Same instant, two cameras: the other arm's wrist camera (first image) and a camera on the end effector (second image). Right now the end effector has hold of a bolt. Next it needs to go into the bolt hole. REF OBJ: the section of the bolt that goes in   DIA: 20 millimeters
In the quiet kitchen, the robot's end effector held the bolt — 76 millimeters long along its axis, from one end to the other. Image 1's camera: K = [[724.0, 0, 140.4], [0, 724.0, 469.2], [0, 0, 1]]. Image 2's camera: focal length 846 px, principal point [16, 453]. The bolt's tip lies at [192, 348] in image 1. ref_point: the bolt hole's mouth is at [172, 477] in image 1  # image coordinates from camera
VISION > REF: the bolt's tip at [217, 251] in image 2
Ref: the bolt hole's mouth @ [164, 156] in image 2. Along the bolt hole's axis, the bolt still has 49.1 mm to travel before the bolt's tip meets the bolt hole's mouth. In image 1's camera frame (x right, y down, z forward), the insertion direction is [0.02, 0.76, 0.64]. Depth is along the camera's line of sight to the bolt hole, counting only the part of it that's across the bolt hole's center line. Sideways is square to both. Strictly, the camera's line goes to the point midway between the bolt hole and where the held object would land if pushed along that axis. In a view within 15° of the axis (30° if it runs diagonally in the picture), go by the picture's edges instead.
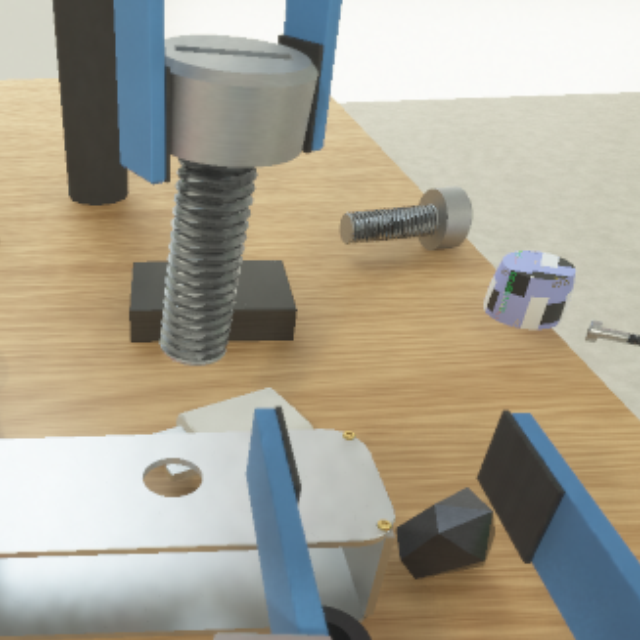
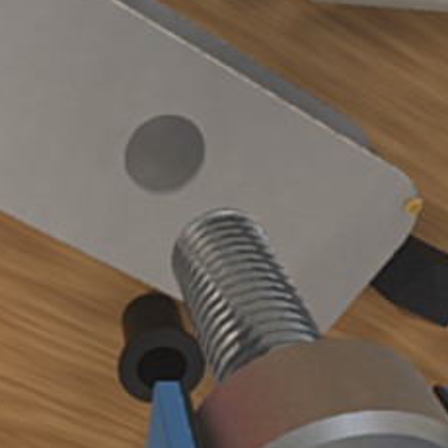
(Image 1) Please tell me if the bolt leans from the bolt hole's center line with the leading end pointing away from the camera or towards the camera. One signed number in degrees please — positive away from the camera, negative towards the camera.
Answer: 2
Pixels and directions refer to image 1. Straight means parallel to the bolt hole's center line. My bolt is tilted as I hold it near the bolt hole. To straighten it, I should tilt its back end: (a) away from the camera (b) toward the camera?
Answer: a
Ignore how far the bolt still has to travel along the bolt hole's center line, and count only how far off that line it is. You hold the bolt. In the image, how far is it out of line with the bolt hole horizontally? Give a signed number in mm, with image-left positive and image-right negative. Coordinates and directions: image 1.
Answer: -5.6 mm
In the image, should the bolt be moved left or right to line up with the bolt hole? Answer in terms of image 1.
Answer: Left
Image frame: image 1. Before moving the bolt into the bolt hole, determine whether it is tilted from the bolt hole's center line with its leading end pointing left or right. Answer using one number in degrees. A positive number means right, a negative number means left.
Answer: -6
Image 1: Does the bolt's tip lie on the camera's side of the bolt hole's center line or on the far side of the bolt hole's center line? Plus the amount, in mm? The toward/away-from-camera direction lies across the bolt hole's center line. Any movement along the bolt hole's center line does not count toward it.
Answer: Far side, 0.4 mm
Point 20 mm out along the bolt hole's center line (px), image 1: [172, 429]
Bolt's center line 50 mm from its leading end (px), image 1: [216, 173]
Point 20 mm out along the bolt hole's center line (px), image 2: [175, 186]
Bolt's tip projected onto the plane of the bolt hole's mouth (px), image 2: [183, 166]
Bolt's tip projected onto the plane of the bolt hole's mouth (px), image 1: [189, 476]
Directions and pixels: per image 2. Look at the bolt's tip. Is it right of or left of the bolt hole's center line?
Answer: Right
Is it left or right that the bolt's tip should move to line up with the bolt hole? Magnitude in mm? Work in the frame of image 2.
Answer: Left, 3.3 mm
